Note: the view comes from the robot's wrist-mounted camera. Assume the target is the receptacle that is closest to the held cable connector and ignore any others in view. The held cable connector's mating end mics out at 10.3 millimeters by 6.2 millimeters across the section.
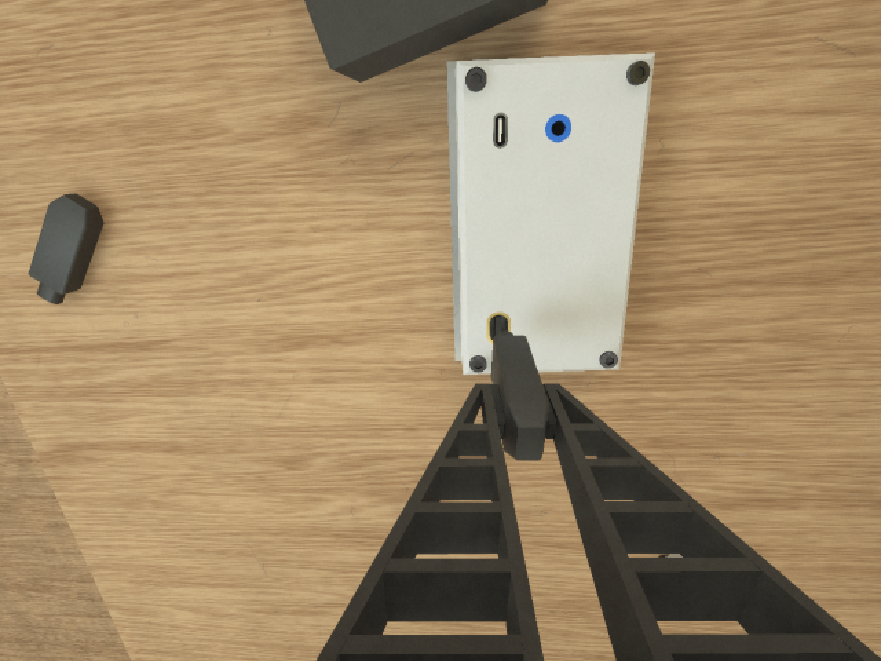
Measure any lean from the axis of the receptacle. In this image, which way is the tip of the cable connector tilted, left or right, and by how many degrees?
Right, 2 degrees

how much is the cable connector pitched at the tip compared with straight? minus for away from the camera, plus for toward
+6°
